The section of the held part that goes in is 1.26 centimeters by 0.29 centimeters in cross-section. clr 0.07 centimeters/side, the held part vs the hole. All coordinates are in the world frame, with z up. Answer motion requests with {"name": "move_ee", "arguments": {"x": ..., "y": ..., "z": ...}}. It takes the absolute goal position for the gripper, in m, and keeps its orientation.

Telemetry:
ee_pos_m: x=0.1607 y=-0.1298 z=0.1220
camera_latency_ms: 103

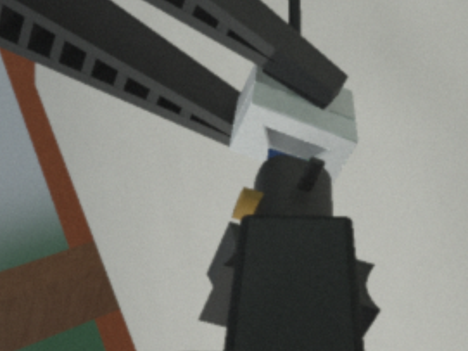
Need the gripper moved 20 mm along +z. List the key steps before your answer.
Now at x=0.1607 y=-0.1298 z=0.1220
Move by x=0.0000 y=0.0000 z=0.0200
x: 0.1607 + 0.0000 = 0.1607
y: -0.1298 + 0.0000 = -0.1298
z: 0.1220 + 0.0200 = 0.1420
Answer: {"name": "move_ee", "arguments": {"x": 0.1607, "y": -0.1298, "z": 0.1420}}
